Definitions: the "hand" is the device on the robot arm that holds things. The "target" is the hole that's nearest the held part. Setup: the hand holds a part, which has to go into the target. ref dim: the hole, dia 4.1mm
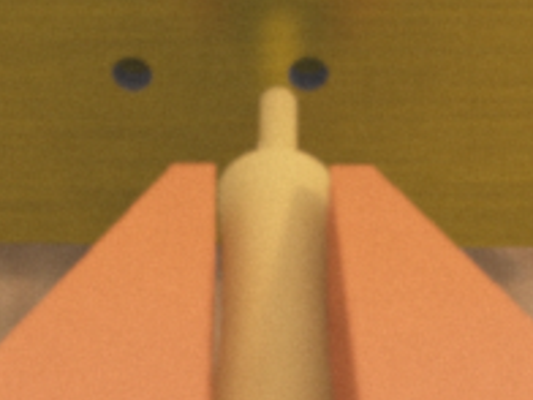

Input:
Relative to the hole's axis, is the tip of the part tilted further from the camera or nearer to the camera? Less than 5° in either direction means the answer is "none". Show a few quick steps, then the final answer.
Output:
Tip at (278, 101)
30 mm back along its center line: (274, 313)
If it were straight, that would be at (274, 313)
The difference has a component of 0.0 px nearer to the camera
At about 8.38 px/mm, that's 0.0 / 8.38 = 0.0 mm
Its back end leans asin(0.0 / 30) = 0° that way
Final answer: none
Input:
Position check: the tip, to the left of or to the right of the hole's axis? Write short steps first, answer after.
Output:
Tip at (278, 101), hole at (308, 73)
Gap along the axis ≈ 0.2 mm
Pushed straight in, it lands at (278, 101)
Its miss has a component of 30.0 px to the left
Scale that way ≈ 10.01 px/mm
Offset = 30.0 / 10.01 = 3.0 mm
Final answer: Left
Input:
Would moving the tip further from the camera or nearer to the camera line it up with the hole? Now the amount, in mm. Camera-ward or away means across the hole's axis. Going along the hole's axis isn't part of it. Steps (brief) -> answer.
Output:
Tip at (278, 101), hole at (308, 73)
Gap along the axis ≈ 0.2 mm
Pushed straight in, it lands at (278, 101)
Its miss has a component of 27.0 px further from the camera
Scale that way ≈ 8.29 px/mm
Offset = 27.0 / 8.29 = 3.3 mm
Final answer: Nearer, 3.3 mm
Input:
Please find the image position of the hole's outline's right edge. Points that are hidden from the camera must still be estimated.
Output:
(328, 73)
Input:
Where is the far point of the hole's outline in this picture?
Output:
(308, 90)
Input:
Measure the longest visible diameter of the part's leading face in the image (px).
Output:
35 px
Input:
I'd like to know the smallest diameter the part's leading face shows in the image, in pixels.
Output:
29 px
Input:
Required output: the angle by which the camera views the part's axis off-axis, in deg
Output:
36°
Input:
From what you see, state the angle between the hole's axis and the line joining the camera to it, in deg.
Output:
35°
